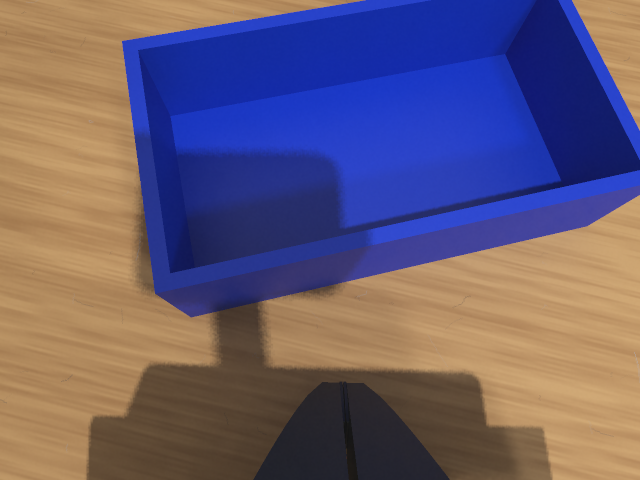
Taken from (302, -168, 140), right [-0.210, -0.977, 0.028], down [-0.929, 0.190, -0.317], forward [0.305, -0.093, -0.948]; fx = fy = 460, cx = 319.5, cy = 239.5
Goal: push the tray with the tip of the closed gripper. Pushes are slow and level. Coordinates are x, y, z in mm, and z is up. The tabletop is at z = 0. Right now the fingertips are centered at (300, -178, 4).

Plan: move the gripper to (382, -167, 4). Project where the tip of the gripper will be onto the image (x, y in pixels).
(254, 146)

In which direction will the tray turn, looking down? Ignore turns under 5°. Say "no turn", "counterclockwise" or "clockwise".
clockwise
